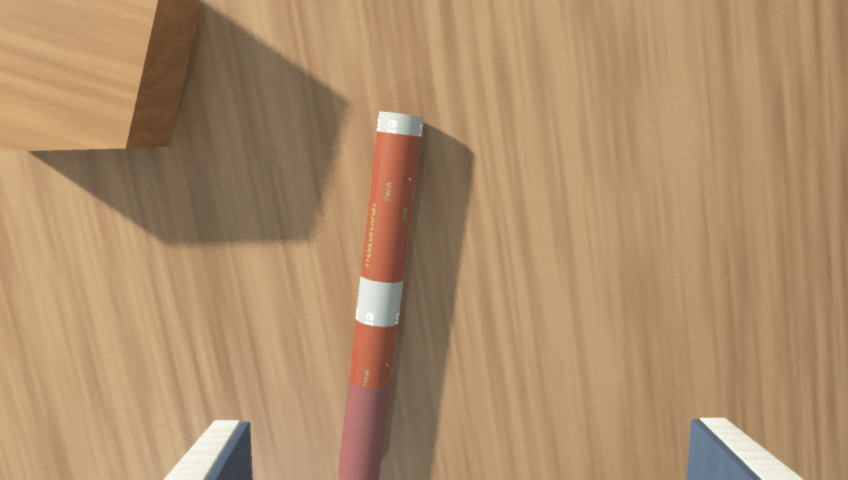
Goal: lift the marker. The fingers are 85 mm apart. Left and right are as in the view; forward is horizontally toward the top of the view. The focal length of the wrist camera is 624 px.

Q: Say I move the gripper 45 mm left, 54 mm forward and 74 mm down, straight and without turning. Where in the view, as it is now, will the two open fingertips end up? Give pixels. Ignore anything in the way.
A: [154, 173] and [440, 173]

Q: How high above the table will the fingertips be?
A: 48 mm

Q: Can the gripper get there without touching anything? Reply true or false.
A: true

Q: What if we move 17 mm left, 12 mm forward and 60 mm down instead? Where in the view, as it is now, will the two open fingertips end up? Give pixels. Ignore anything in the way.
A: [243, 324] and [539, 323]

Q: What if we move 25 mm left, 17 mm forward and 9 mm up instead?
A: [91, 407] and [572, 404]

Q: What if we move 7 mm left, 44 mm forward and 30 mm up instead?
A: [131, 285] and [750, 284]

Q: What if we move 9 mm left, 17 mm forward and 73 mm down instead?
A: [279, 294] and [556, 293]

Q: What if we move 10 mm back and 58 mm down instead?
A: [305, 397] and [597, 396]

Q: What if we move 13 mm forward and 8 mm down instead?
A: [260, 392] and [672, 390]
